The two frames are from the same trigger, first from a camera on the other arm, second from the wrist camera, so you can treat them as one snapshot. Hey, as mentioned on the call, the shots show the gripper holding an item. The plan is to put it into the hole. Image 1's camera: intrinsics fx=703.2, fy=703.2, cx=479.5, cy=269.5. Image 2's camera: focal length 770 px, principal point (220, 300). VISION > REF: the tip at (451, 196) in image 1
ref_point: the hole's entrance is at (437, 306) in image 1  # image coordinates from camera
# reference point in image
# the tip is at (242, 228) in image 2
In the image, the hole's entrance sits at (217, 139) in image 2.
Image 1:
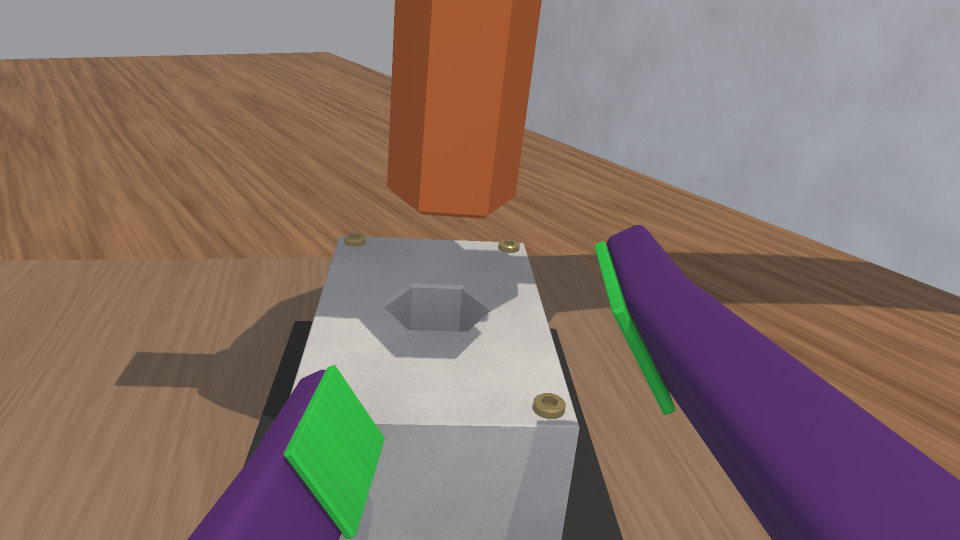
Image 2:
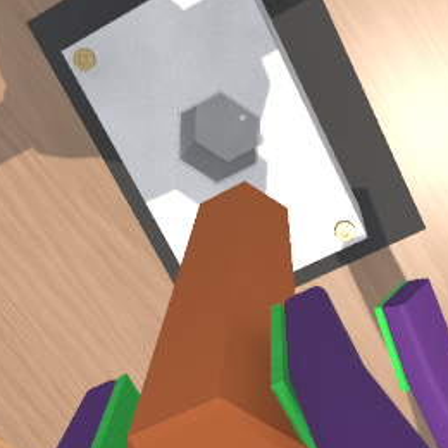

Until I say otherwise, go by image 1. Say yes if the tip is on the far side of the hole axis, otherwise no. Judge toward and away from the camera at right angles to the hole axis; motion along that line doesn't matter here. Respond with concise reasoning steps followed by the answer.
Tip at (451, 196), hole at (437, 306)
Gap along the axis ≈ 37.8 mm
Pushed straight in, it lands at (442, 348)
Its miss has a component of 42.5 px to the near side
Scale that way ≈ 2.01 px/mm
Offset = 42.5 / 2.01 = 21.1 mm
Answer: No
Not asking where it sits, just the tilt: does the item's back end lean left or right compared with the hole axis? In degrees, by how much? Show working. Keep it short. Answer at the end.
Tip at (451, 196)
30 mm back along its center line: (464, 51)
If it were straight, that would be at (459, 50)
The difference has a component of 4.5 px right
At about 5.18 px/mm, that's 4.5 / 5.18 = 0.9 mm
Its back end leans asin(0.9 / 30) = 2° that way, so its tip points left
Answer: Right, 2 degrees
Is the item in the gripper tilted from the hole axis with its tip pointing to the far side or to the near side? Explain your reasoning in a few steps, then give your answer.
If it were straight, the item would be seen about 71° from end-on
It's seen about 68° from end-on
Its back end leans 71 - 68 = 3° to the near side, so its tip points to the far side
Answer: Far side
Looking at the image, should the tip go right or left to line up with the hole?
Left
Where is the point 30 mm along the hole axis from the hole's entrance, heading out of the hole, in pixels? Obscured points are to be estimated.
(443, 197)
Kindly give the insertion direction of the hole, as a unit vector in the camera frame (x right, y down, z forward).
[-0.07, 0.90, 0.42]
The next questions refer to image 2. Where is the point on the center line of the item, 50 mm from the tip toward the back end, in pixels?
(235, 298)
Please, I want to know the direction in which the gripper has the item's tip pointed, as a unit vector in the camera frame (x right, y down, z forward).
[0.06, -0.38, 0.92]
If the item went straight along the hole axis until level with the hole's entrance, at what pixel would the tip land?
(251, 197)
